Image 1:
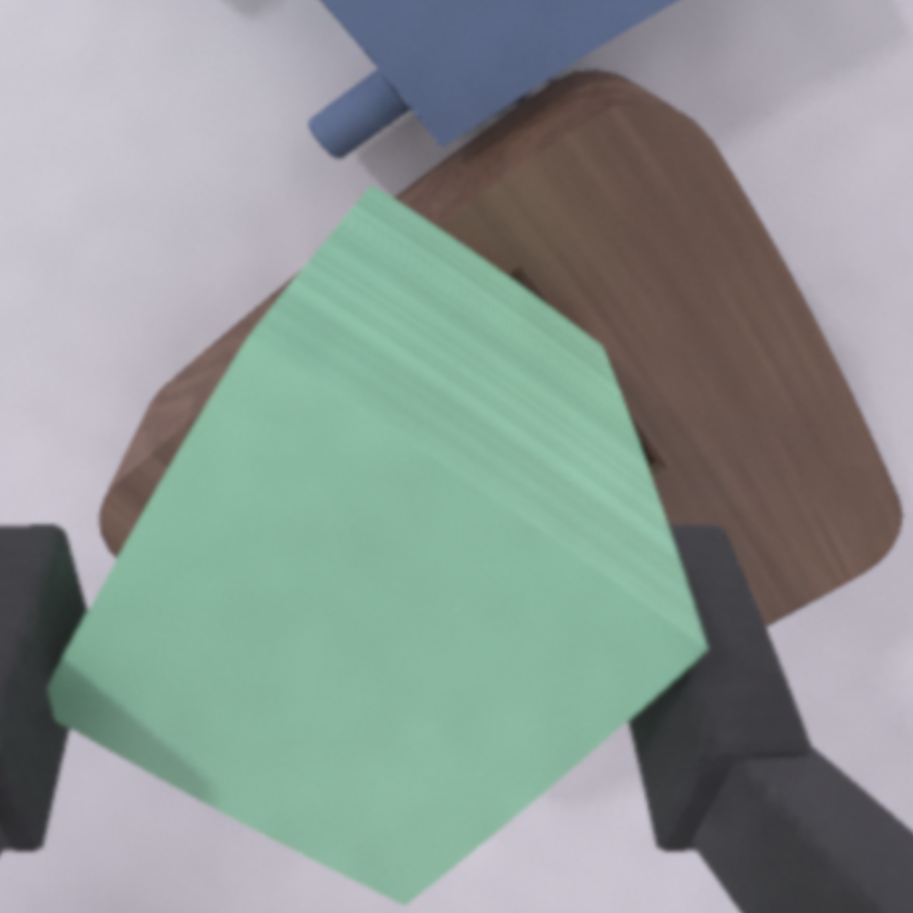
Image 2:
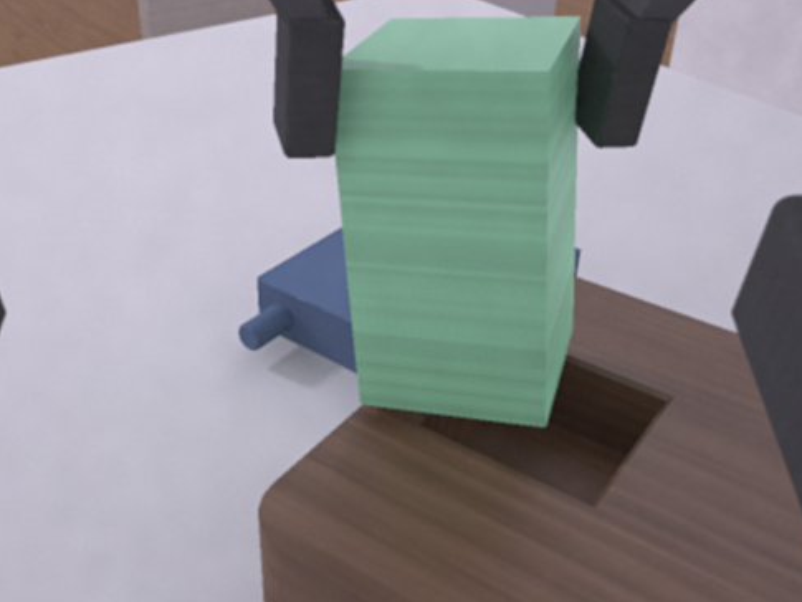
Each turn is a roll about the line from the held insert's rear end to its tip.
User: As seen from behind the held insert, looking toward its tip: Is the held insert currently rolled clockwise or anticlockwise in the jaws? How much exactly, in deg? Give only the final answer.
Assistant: 32.7 deg clockwise
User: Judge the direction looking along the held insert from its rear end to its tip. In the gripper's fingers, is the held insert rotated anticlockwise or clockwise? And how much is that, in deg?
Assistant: 32.7 deg clockwise
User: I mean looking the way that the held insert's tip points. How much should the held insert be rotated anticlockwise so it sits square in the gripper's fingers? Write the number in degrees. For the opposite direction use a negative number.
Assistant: 32.7
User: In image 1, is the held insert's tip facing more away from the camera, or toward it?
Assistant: Away
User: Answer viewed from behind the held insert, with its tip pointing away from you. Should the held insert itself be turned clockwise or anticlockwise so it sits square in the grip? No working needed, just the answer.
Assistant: Anticlockwise
